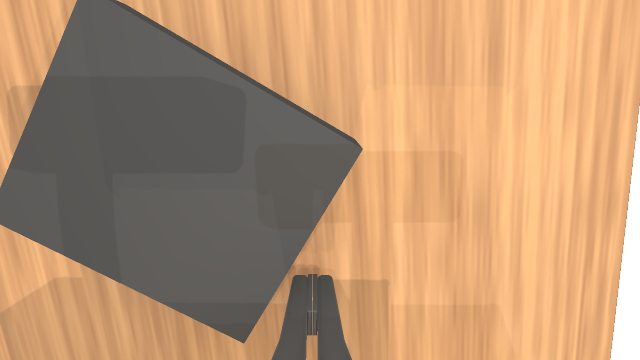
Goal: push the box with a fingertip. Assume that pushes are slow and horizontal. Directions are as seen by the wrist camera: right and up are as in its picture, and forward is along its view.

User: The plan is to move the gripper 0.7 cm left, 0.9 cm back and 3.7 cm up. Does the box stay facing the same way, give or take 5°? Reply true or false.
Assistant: false

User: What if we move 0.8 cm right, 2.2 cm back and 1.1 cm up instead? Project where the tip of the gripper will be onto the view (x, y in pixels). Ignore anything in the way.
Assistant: (335, 268)
